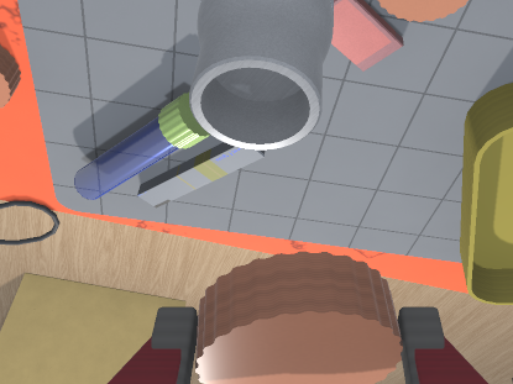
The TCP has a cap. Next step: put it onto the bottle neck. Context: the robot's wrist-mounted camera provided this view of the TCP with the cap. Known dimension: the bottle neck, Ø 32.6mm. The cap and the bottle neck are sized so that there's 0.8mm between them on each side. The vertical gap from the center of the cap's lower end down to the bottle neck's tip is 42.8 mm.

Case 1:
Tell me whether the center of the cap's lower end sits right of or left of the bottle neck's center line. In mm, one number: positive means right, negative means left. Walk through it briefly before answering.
Leading end at (295, 307), bottle neck at (255, 108)
Gap along the axis ≈ 42.8 mm
Pushed straight on, it lands at (301, 148)
Its miss has a component of 49.5 px right
Scale that way ≈ 3.96 px/mm
Offset = 49.5 / 3.96 = 12.5 mm
So: +12.5
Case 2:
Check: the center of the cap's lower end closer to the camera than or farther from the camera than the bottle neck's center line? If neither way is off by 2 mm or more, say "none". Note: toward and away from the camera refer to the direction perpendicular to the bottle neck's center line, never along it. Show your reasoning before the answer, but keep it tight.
Leading end at (295, 307), bottle neck at (255, 108)
Gap along the axis ≈ 42.8 mm
Pushed straight on, it lands at (301, 148)
Its miss has a component of 35.8 px farther from the camera
Scale that way ≈ 2.65 px/mm
Offset = 35.8 / 2.65 = 13.5 mm
So: Farther
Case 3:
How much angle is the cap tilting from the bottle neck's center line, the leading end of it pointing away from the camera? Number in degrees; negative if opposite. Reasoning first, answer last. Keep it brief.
Leading end at (295, 307)
10 mm back along its center line: (300, 356)
If it were straight, that would be at (293, 357)
The difference has a component of 1.6 px closer to the camera
At about 2.03 px/mm, that's 1.6 / 2.03 = 0.8 mm
Its rear end leans asin(0.8 / 10) = 5° that way, so its leading end points farther from the camera
So: +5
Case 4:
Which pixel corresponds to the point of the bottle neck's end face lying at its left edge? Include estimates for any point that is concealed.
(191, 103)
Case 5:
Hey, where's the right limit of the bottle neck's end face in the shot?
(319, 113)
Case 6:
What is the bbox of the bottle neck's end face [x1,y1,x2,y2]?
[191, 60, 319, 149]
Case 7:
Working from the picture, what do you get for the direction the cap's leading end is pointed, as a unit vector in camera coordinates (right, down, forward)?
[-0.09, -0.64, 0.76]
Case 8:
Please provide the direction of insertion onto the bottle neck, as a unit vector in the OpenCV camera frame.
[0.04, -0.69, 0.72]
